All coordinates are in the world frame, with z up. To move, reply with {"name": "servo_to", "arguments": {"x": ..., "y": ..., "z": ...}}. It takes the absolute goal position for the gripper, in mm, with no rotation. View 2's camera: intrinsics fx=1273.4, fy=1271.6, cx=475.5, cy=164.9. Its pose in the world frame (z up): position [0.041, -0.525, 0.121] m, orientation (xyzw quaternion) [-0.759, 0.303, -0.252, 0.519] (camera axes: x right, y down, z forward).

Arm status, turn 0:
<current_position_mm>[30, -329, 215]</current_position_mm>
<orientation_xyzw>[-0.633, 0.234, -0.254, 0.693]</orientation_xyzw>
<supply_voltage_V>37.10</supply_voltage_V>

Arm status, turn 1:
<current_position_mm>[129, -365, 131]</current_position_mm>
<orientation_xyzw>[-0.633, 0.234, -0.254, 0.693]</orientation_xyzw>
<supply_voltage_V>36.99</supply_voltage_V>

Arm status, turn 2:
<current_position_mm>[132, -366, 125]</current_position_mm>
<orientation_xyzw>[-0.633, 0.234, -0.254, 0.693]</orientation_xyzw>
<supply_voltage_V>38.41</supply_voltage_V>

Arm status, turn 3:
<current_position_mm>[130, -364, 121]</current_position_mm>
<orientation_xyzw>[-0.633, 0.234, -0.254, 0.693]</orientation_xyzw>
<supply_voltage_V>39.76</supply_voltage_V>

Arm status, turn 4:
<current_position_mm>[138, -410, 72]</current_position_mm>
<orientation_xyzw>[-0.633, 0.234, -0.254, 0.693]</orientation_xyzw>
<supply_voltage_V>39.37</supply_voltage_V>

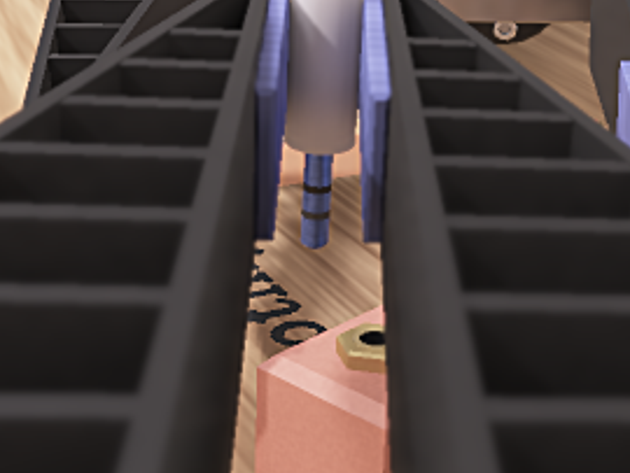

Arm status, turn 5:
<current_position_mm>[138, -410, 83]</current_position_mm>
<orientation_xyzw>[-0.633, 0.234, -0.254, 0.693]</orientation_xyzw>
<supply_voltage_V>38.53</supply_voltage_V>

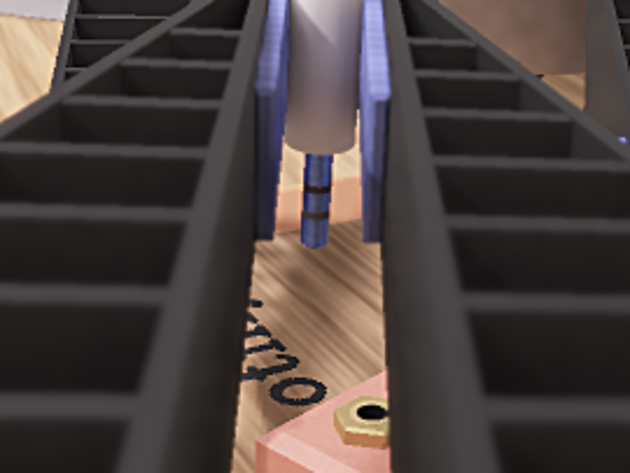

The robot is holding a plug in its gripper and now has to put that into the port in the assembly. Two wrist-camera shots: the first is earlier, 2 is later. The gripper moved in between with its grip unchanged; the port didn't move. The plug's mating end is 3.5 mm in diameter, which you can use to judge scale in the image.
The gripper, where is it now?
[138, -410, 83]
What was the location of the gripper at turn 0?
[30, -329, 215]
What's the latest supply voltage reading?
38.53 V
